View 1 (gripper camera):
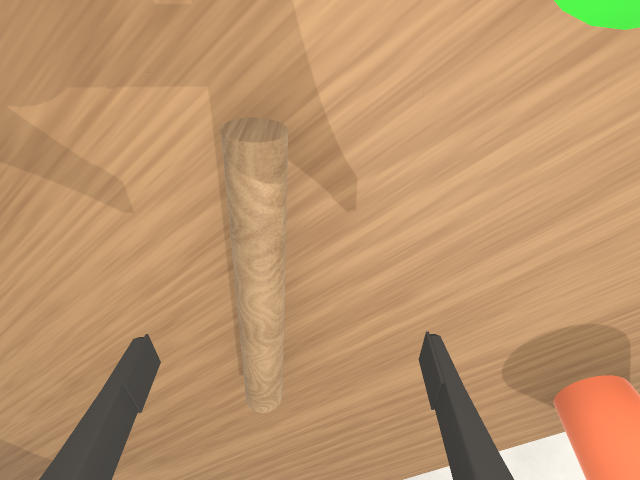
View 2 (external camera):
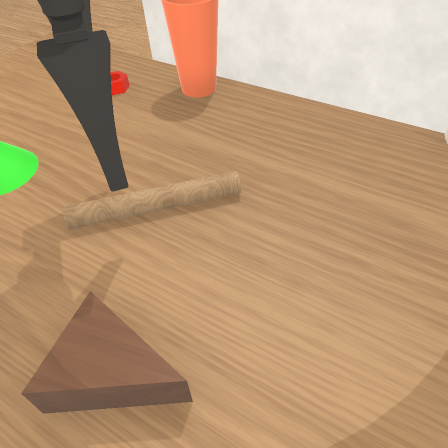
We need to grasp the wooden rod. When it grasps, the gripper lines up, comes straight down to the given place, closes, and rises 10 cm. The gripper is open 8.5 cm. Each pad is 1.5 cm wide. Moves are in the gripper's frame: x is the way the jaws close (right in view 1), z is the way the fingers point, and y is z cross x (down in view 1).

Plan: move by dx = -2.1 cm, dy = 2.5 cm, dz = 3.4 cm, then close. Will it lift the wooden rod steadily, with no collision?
No.

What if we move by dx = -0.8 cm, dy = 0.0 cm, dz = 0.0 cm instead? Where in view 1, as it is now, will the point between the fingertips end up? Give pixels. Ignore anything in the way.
(263, 347)

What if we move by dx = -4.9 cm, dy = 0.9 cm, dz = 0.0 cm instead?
(142, 364)

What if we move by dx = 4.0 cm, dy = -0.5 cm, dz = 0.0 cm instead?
(416, 335)

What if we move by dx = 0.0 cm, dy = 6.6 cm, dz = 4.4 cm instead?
(301, 354)
